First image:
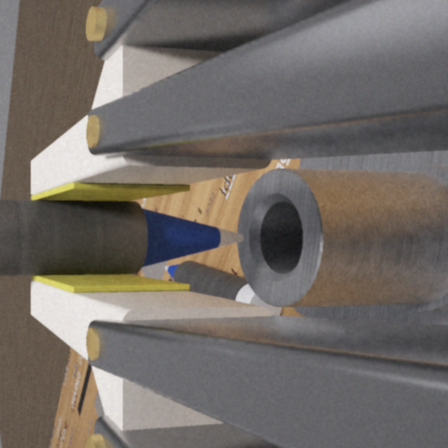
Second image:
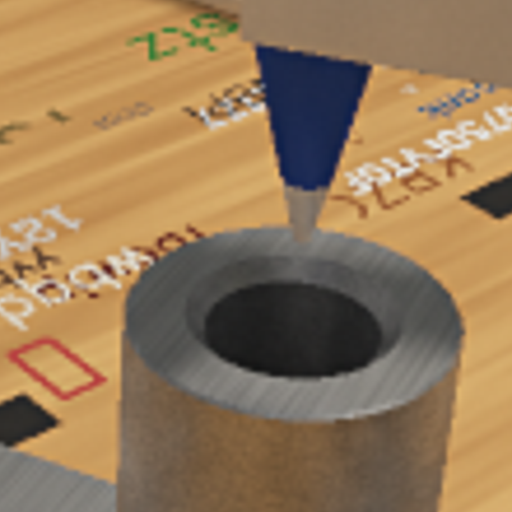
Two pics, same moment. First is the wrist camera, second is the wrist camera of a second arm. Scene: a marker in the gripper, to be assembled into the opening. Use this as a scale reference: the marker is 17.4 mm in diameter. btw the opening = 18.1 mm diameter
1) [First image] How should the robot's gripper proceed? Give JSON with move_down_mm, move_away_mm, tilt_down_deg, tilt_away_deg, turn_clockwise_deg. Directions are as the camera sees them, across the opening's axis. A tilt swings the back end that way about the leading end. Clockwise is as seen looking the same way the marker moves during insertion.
{"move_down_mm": 0.0, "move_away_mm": 0.1, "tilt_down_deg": 0, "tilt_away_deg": 0, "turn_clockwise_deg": 0}
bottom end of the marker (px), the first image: (241, 237)
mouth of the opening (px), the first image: (274, 237)
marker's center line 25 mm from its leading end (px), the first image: (145, 237)
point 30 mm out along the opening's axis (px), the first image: (161, 237)
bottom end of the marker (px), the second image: (301, 238)
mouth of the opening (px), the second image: (294, 314)
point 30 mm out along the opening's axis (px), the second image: (314, 46)
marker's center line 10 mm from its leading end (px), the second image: (308, 149)
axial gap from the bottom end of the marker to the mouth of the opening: 9 mm
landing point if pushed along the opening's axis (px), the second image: (295, 314)
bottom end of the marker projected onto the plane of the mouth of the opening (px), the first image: (274, 237)
